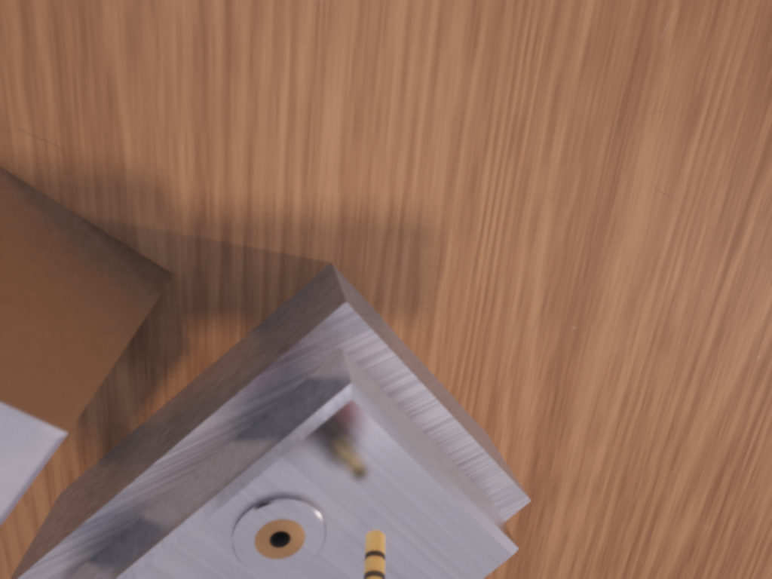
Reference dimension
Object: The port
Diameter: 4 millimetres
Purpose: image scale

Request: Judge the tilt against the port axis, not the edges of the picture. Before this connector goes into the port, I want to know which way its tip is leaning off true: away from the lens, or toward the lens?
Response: Toward the lens
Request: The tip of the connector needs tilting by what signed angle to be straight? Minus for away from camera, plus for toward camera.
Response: -10.9°
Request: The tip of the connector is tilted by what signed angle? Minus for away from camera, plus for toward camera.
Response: +10.9°
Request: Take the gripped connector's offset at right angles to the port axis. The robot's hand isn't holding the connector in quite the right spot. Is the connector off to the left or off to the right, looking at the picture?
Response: It's off to the right.
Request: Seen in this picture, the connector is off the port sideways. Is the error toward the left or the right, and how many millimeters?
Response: Toward the right, 17.4 mm
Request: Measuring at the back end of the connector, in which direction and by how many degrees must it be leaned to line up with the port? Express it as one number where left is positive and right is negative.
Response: -12.2°
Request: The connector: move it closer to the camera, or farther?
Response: Farther
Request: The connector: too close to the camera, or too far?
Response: Too close
